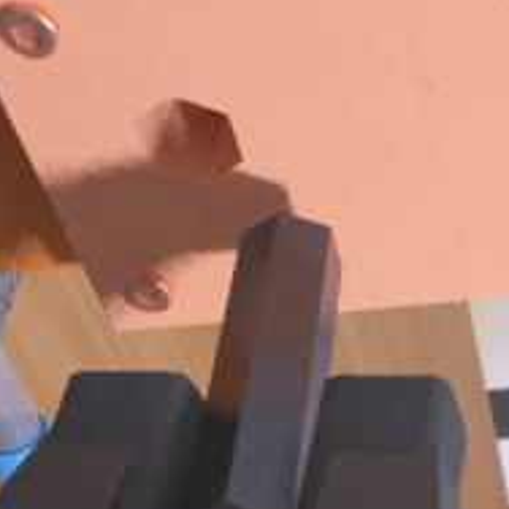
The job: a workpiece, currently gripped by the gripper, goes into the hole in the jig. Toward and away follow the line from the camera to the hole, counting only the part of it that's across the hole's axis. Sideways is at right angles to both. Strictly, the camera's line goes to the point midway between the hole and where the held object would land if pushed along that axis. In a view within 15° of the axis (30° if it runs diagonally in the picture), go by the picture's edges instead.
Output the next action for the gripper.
Move the workpiece 10.4 mm left and 3.6 mm to the near side. Then slide it straight in.

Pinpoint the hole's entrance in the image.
[189, 142]

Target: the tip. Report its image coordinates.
[293, 247]

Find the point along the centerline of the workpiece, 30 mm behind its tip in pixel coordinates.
[249, 506]

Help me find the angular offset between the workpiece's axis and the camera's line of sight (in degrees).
40 deg

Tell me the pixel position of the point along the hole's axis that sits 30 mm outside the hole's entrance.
[122, 382]

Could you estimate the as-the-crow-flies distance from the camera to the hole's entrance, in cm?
12.0 cm

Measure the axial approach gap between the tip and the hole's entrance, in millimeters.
6.2 mm

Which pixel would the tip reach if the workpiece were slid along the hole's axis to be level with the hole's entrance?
[300, 204]

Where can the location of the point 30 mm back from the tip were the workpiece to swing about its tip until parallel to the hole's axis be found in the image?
[249, 506]

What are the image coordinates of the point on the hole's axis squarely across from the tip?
[177, 184]
